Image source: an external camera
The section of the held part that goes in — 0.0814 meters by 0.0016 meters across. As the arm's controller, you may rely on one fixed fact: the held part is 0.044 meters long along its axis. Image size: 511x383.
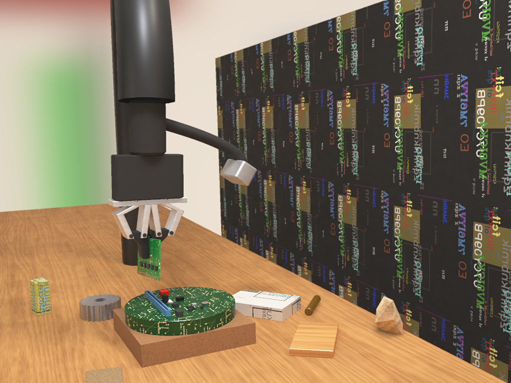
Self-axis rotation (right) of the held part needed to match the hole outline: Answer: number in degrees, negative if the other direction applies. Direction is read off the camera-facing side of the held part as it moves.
-1

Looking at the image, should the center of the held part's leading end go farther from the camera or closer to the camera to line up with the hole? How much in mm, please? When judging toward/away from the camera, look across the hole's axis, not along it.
Can't tell exactly from this view: somewhere between 11.0 mm closer and 5.0 mm farther. I'd look again from closer, or from another side.

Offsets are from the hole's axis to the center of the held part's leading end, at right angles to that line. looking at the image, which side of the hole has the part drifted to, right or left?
left

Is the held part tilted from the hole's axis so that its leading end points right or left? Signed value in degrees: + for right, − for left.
-4

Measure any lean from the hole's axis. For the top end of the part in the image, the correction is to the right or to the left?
left

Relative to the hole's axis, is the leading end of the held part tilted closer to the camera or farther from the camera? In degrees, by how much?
9° closer

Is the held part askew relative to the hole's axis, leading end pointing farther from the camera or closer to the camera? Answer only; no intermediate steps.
Closer
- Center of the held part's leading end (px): (147, 277)
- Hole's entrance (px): (157, 299)
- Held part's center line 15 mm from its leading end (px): (148, 263)
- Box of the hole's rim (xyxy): [146, 290, 168, 309]
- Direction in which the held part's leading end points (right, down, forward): [-0.02, 1.00, -0.04]
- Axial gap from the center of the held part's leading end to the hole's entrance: 26.0 mm
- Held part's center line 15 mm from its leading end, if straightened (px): (147, 264)
